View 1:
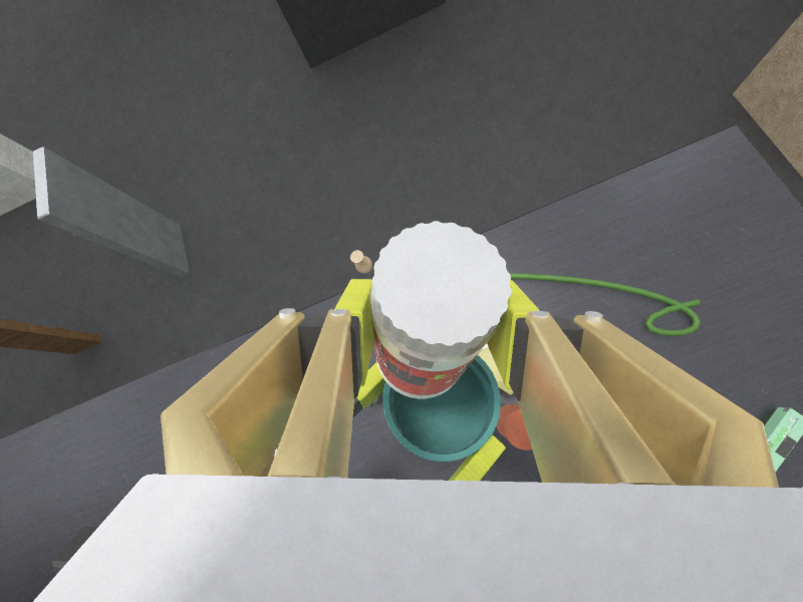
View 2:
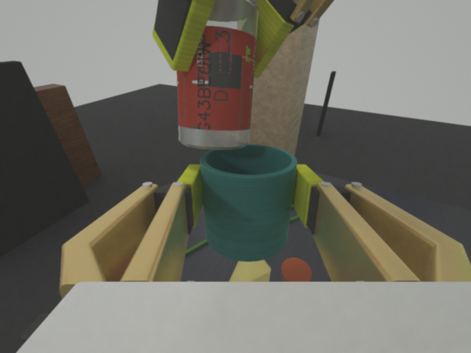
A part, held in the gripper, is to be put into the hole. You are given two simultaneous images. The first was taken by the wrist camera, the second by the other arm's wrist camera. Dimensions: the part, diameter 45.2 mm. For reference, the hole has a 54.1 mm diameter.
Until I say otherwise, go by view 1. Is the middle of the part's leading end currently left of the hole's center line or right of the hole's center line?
Left

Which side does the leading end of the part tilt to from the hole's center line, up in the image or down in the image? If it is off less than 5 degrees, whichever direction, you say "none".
none

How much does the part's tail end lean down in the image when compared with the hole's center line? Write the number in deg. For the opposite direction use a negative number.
-2

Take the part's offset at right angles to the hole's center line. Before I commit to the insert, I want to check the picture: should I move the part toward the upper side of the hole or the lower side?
Move it toward the lower side in the picture.

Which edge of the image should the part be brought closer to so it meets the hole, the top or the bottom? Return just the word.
bottom
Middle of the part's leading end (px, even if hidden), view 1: (420, 355)
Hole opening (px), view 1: (441, 397)
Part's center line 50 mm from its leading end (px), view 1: (430, 320)
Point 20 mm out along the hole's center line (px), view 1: (441, 392)
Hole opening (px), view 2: (248, 157)
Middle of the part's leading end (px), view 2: (214, 143)
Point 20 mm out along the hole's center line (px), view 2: (249, 125)
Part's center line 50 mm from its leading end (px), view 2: (216, 57)
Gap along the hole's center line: 7 mm
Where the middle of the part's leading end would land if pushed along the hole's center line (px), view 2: (214, 153)
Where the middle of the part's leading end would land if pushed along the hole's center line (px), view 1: (420, 358)
